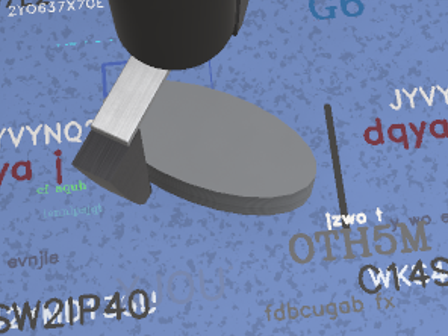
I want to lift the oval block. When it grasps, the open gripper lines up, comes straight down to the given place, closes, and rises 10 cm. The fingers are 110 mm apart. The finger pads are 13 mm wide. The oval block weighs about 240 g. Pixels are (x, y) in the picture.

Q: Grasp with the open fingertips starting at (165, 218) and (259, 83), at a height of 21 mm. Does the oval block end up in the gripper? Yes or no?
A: Yes
